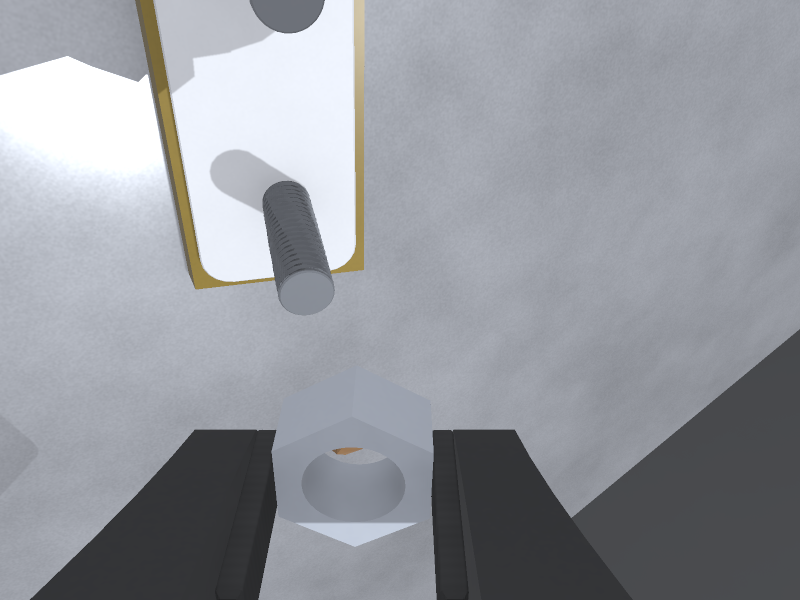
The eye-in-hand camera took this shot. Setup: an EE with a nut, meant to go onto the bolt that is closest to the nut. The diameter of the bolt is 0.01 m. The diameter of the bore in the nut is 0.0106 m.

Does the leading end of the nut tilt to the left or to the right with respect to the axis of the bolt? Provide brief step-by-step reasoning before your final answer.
Leading end at (357, 429)
10 mm back along its center line: (352, 497)
If it were straight, that would be at (376, 503)
The difference has a component of 22.1 px to the left
At about 9.96 px/mm, that's 22.1 / 9.96 = 2.2 mm
Its rear end leans asin(2.2 / 10) = 13° that way, so its leading end points to the right
Answer: right
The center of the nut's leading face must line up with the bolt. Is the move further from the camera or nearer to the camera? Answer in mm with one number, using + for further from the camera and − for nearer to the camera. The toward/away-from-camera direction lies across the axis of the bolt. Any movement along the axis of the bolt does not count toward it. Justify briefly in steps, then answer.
Leading end at (357, 429), bolt at (307, 294)
Gap along the axis ≈ 41.5 mm
Pushed straight on, it lands at (307, 234)
Its miss has a component of 58.5 px nearer to the camera
Scale that way ≈ 4.95 px/mm
Offset = 58.5 / 4.95 = 11.8 mm
Answer: 11.8
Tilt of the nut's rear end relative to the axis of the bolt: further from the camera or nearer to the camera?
nearer
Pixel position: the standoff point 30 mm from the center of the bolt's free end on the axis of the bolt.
(337, 426)
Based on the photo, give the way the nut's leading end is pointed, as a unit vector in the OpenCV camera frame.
[0.00, -0.51, 0.86]
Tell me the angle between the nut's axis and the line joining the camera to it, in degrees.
42
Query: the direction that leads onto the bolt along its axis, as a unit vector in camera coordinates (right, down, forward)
[-0.24, -0.61, 0.76]
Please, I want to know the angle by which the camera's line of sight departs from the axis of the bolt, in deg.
38
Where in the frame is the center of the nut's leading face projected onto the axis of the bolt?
(352, 495)
